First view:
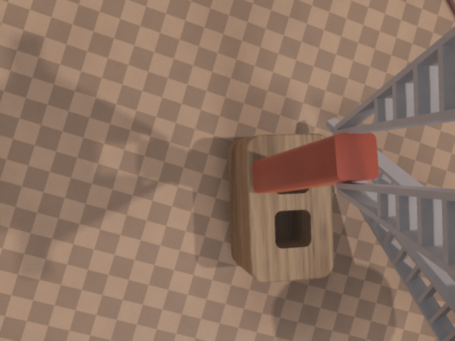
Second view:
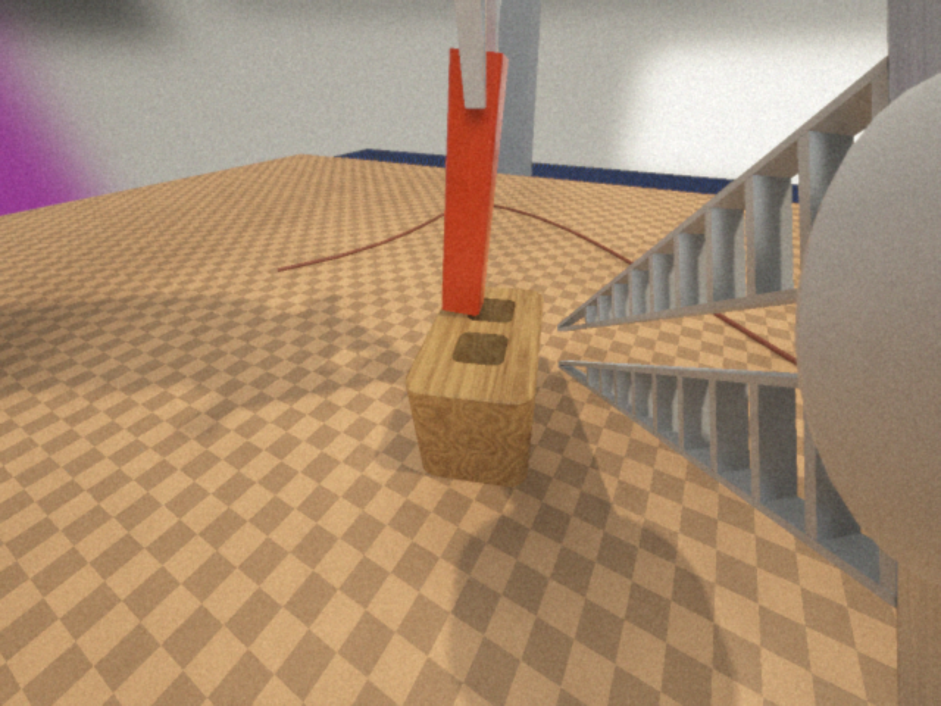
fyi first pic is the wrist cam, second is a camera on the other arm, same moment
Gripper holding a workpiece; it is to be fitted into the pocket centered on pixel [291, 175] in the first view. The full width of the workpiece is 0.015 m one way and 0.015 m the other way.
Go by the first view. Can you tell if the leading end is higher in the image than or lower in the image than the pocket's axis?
lower

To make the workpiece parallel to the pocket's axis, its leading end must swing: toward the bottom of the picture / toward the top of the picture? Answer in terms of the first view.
up

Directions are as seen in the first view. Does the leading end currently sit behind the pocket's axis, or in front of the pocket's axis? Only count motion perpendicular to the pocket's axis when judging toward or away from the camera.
in front

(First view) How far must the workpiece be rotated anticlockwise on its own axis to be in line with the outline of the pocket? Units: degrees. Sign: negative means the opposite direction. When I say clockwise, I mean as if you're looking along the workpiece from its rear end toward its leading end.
0

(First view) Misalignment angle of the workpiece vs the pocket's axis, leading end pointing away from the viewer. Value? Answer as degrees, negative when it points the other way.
-5
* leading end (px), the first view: x=268, y=176
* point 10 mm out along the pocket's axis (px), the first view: x=298, y=175
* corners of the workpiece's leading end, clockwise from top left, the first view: x=251, y=161, x=282, y=160, x=284, y=192, x=253, y=193
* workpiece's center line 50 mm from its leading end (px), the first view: x=317, y=165
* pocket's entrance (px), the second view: x=492, y=309
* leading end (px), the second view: x=463, y=304
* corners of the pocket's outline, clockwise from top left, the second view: x=474, y=297, x=516, y=300, x=511, y=323, x=465, y=319
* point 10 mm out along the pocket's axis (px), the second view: x=491, y=287
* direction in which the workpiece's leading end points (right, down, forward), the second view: [-0.09, 0.83, 0.56]
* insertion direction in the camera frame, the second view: [0.02, 0.78, 0.62]
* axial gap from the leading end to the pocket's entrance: 1.5 mm
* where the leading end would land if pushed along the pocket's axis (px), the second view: x=463, y=307
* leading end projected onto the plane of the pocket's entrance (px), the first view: x=267, y=176
